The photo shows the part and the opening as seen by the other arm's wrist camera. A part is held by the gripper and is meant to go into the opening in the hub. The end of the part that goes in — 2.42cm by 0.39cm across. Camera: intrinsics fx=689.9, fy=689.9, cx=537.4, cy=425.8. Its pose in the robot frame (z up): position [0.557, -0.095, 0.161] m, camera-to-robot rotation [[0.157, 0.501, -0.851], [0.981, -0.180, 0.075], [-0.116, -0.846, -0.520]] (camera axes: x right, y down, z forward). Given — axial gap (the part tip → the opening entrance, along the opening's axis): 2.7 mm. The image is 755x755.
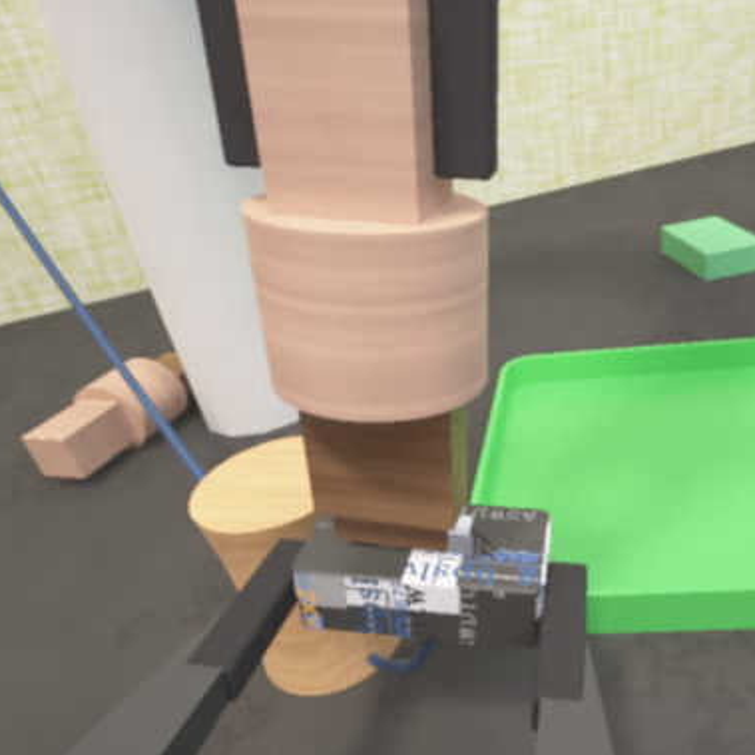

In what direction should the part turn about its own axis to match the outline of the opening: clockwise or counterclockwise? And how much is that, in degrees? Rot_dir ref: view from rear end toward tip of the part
4° counterclockwise
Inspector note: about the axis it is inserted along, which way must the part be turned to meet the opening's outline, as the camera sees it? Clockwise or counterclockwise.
counterclockwise
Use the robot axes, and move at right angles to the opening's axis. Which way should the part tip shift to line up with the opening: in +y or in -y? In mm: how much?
7.3 mm +y
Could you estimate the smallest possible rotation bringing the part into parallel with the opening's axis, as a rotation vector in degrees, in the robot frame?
[0, 0, 0]
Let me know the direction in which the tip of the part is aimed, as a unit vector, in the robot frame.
[0.00, -0.16, -0.99]
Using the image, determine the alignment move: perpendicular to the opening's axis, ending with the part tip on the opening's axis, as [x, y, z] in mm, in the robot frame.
[-3.2, 7.3, -1.2]
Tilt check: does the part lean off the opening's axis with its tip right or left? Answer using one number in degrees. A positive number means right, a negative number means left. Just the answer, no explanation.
0
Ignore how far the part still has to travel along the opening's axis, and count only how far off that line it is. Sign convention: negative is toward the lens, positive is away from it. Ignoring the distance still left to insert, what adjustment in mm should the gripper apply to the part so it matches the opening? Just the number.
2.9
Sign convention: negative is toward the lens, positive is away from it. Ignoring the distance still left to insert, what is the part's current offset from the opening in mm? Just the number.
-2.9
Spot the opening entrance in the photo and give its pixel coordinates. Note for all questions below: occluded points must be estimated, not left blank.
(430, 538)
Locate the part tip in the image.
(395, 540)
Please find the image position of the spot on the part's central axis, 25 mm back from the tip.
(386, 438)
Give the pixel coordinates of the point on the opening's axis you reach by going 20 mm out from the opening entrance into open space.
(426, 461)
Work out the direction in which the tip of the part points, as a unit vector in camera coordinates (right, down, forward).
[-0.04, 0.86, 0.50]
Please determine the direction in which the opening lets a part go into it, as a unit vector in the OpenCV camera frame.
[-0.04, 0.86, 0.50]
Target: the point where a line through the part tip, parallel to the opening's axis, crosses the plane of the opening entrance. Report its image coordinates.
(395, 550)
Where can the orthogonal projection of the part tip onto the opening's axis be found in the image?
(430, 528)
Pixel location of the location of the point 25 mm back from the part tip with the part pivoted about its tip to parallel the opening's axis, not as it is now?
(386, 438)
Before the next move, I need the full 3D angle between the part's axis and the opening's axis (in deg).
0
